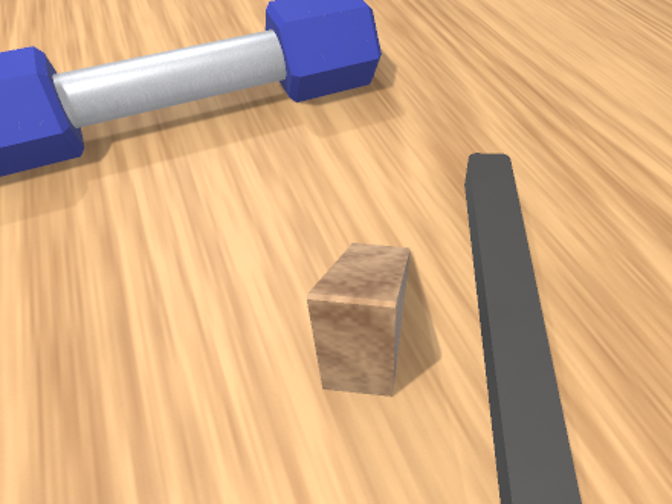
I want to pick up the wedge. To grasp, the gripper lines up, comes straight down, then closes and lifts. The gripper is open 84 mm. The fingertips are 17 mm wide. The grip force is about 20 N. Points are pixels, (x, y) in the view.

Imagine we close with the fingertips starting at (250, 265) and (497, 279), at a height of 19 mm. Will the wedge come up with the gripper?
Yes
